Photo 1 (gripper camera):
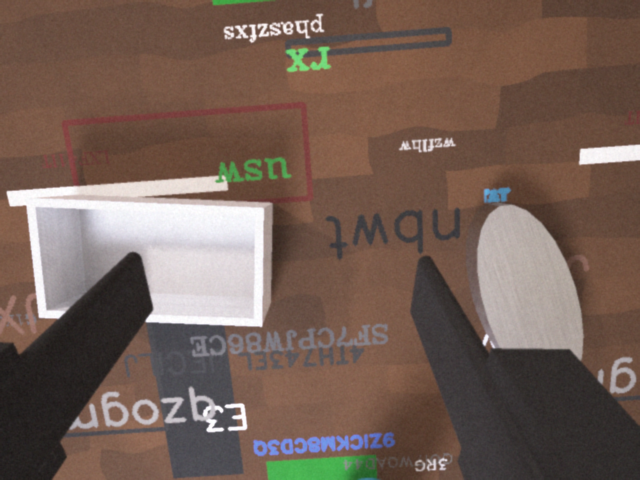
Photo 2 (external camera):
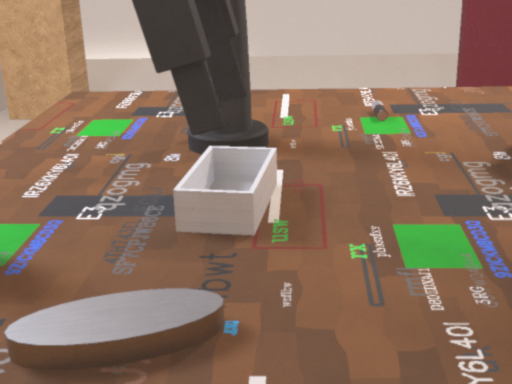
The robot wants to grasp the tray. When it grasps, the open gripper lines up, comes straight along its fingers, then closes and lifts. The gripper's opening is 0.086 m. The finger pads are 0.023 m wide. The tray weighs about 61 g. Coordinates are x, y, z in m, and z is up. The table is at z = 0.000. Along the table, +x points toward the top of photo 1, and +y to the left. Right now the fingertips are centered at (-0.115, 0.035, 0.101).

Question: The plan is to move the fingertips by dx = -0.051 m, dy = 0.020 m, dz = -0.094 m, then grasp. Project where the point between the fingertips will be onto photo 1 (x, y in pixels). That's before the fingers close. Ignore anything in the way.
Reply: (267, 316)

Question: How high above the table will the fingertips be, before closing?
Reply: 0.007 m

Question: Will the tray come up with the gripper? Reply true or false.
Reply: false

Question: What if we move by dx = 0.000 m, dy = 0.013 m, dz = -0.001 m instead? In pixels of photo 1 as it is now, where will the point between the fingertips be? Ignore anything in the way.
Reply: (242, 282)

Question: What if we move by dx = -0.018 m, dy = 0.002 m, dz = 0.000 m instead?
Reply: (275, 333)

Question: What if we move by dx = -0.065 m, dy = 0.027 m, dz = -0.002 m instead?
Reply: (212, 452)

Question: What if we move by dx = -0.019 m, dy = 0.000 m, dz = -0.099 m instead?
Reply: (299, 263)
